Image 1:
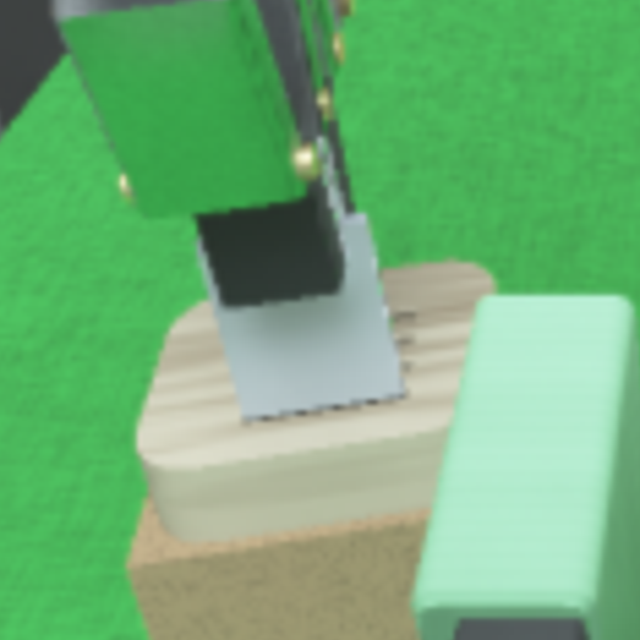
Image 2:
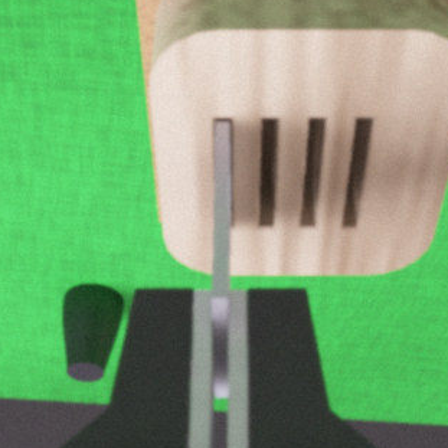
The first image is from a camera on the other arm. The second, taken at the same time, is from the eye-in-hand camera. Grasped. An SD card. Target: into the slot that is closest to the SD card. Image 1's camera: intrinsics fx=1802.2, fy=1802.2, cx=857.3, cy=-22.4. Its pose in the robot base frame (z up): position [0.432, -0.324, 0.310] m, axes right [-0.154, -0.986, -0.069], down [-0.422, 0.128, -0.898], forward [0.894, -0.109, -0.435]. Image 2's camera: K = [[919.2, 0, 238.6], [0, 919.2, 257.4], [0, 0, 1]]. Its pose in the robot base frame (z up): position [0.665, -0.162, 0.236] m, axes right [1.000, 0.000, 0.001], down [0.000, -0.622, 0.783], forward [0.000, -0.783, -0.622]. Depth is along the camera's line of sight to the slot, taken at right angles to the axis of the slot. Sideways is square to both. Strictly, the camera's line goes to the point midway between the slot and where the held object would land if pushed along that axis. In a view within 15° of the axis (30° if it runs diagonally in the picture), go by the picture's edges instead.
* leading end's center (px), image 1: [325, 403]
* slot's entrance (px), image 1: [325, 404]
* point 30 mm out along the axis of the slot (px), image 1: [284, 240]
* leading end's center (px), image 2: [223, 178]
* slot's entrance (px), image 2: [223, 177]
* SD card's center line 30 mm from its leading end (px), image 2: [221, 340]
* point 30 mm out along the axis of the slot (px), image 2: [221, 339]
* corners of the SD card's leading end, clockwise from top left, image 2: [215, 120], [229, 120], [231, 228], [218, 228]
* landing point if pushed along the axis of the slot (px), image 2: [223, 177]
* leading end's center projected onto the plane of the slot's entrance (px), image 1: [325, 404]
